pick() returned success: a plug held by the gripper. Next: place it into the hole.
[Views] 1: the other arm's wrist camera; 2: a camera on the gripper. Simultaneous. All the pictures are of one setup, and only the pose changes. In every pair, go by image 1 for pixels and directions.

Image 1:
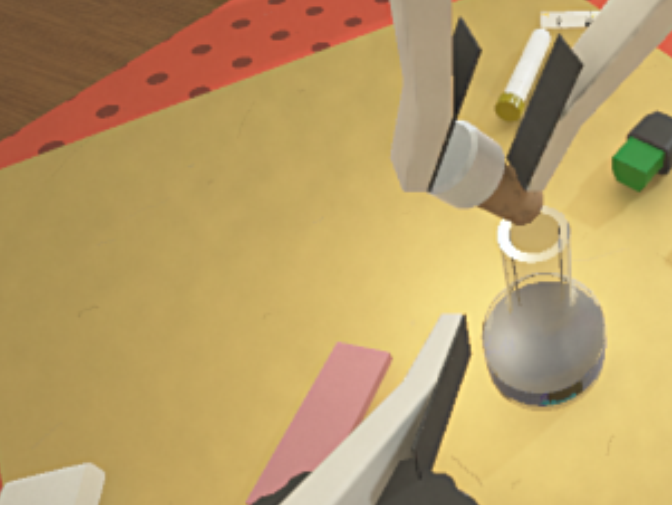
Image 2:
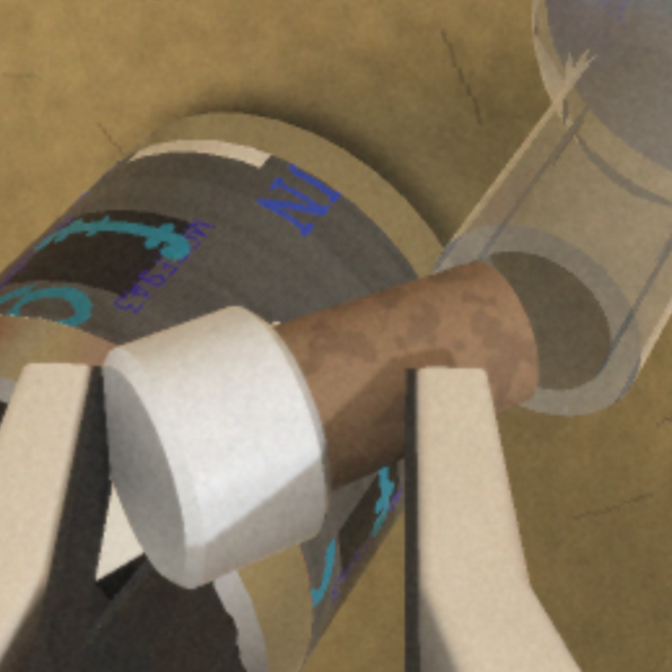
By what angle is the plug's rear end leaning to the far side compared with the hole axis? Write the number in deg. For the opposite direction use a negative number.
-11
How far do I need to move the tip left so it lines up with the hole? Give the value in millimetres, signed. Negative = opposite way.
-1.6
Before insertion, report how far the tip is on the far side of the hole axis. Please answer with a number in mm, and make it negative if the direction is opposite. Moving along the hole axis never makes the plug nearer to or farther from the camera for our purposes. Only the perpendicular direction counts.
3.9
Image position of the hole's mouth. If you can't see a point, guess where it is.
(534, 232)
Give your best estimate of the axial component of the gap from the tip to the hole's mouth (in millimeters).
7.2

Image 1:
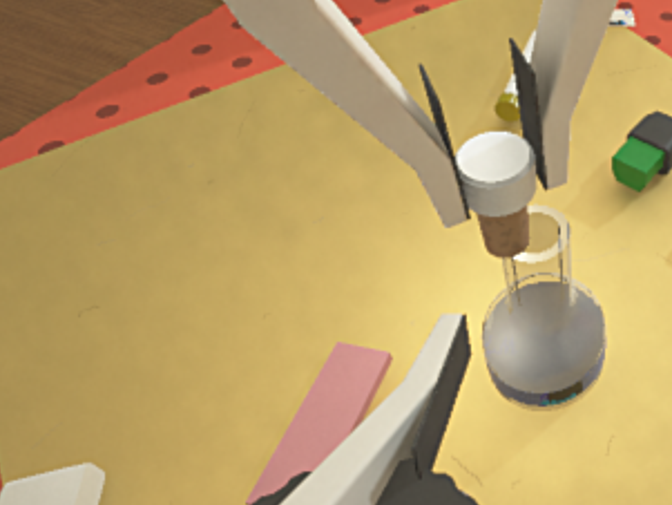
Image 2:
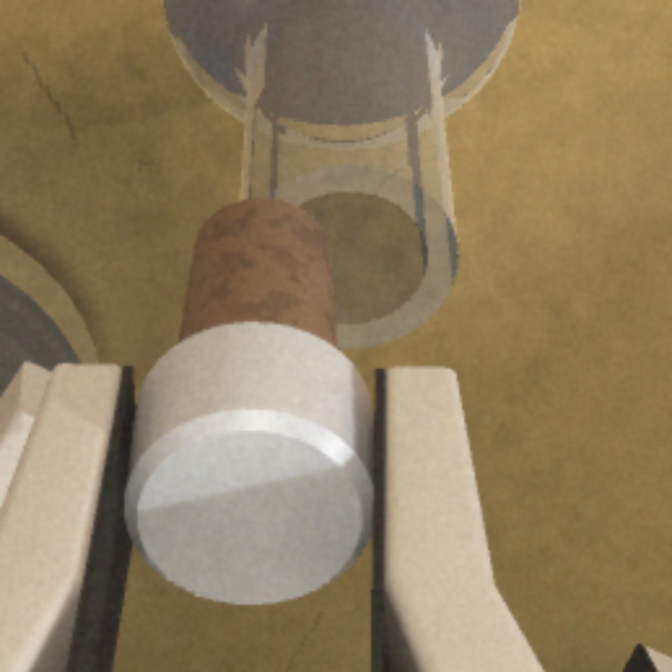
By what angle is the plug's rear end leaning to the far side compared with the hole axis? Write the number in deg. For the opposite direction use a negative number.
0
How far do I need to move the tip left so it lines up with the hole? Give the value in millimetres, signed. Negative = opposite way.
-7.2
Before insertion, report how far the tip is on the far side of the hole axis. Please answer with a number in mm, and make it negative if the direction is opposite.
-1.3
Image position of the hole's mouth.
(534, 232)
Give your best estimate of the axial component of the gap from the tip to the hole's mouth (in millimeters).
0.2

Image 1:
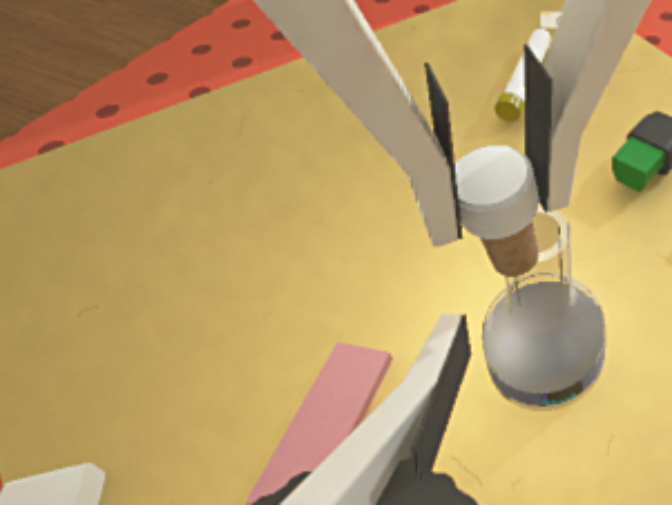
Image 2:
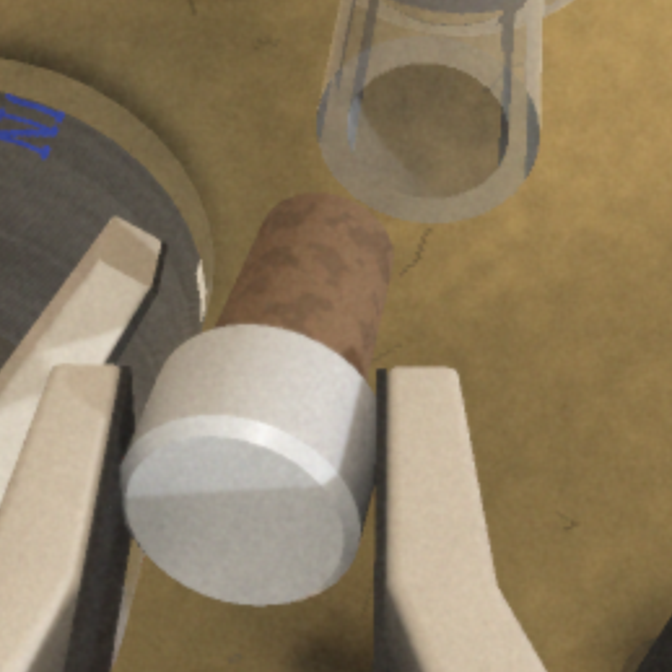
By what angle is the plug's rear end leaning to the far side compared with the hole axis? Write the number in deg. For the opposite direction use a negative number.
-2
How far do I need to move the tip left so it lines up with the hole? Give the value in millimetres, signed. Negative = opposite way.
-5.5
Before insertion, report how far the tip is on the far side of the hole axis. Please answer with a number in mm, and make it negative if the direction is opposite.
-10.7
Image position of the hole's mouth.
(534, 232)
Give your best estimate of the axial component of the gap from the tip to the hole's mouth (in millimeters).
5.4

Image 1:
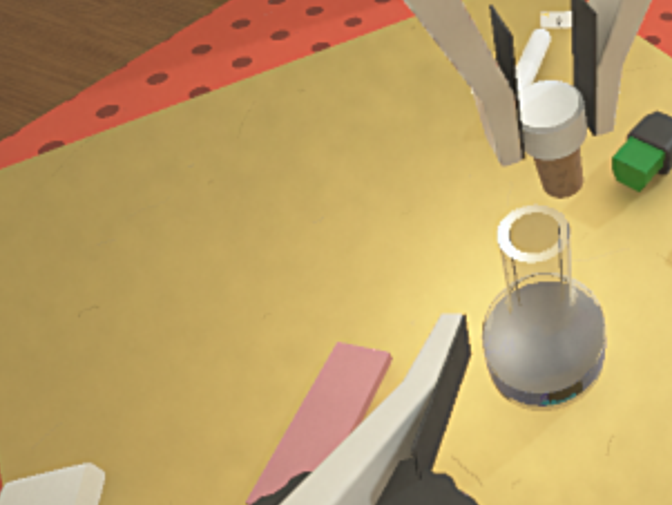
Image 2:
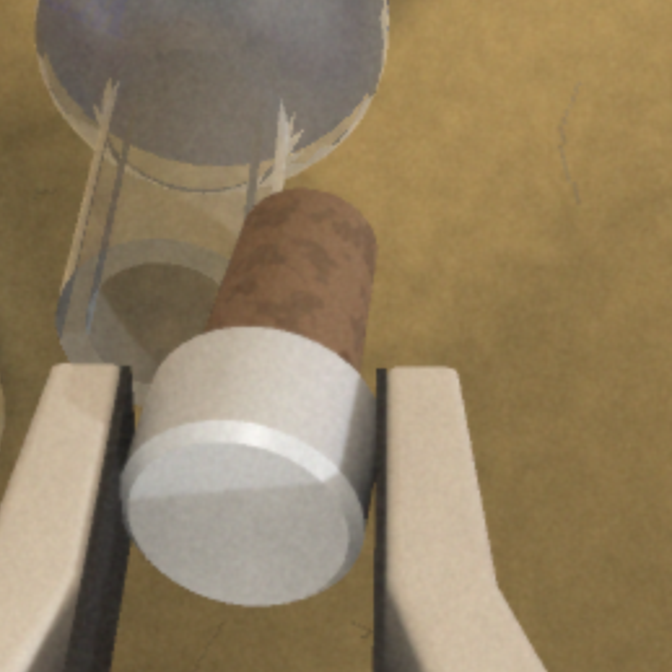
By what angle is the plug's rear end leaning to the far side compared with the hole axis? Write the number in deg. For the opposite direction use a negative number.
-4
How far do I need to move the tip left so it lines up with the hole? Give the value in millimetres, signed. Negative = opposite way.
8.7
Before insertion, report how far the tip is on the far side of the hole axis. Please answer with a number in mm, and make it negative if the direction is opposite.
14.9
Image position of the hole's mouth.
(534, 232)
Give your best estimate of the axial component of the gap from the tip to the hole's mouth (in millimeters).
2.7

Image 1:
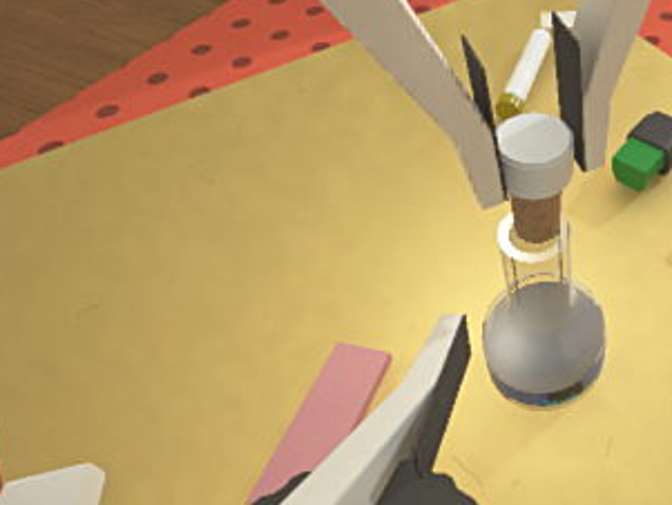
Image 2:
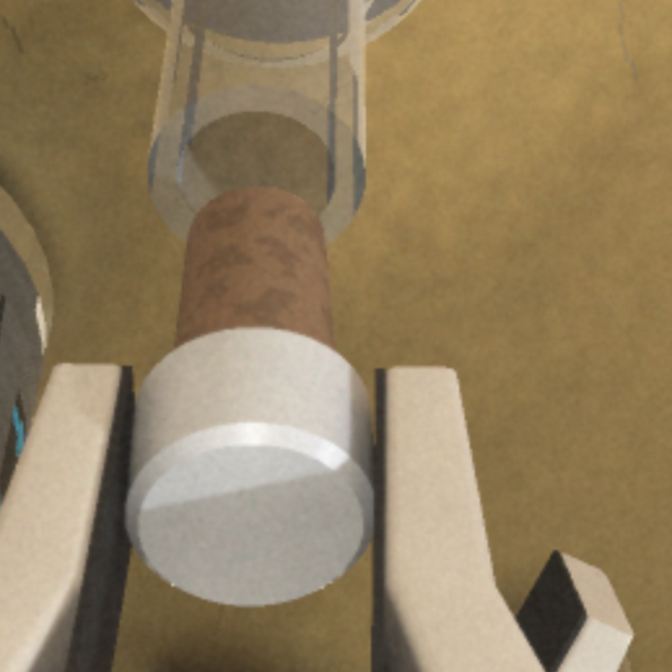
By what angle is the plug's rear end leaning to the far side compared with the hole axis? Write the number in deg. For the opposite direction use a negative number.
-1
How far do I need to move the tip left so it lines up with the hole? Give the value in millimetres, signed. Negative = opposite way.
0.9
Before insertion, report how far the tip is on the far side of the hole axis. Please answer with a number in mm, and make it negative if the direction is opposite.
-2.3
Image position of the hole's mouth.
(534, 232)
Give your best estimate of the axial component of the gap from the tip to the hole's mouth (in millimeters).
5.8
